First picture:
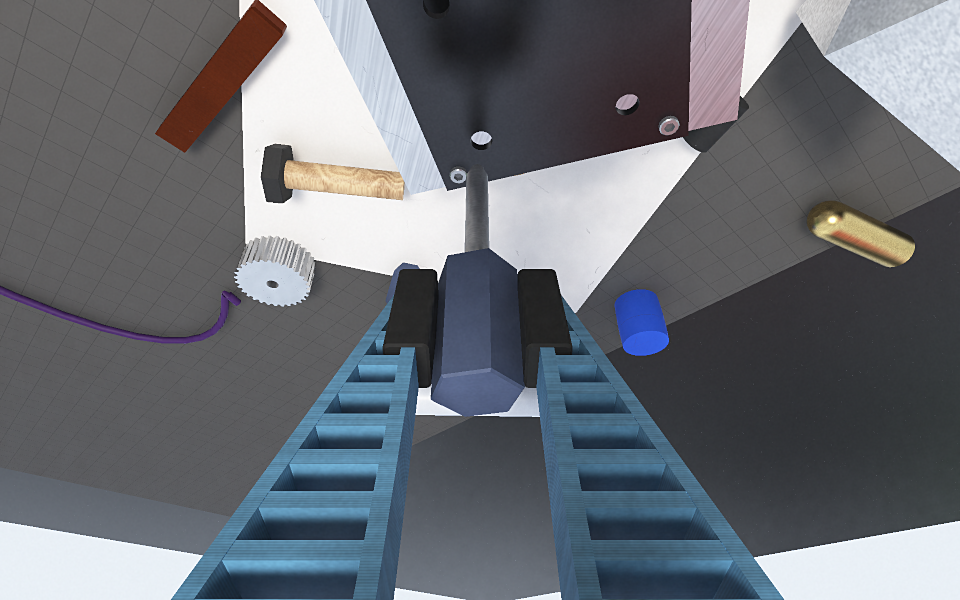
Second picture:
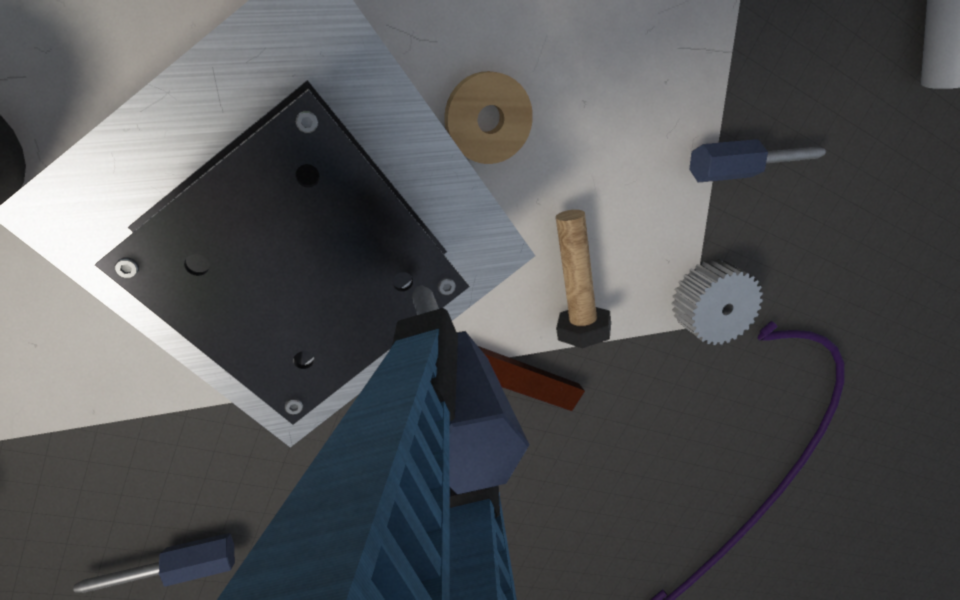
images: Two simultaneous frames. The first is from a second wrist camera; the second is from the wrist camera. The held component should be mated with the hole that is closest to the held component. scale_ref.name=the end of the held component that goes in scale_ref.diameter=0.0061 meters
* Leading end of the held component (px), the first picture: (477, 169)
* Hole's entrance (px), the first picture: (481, 140)
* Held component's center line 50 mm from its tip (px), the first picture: (476, 304)
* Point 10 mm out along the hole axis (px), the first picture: (481, 162)
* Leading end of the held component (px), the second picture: (420, 291)
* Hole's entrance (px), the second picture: (402, 282)
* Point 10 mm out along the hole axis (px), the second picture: (408, 295)
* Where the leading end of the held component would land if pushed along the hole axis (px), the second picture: (415, 280)
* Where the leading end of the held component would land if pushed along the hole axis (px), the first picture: (477, 151)

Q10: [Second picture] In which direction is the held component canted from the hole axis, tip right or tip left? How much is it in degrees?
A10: Right, 2°

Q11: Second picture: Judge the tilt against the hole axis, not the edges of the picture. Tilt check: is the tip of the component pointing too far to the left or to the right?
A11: right
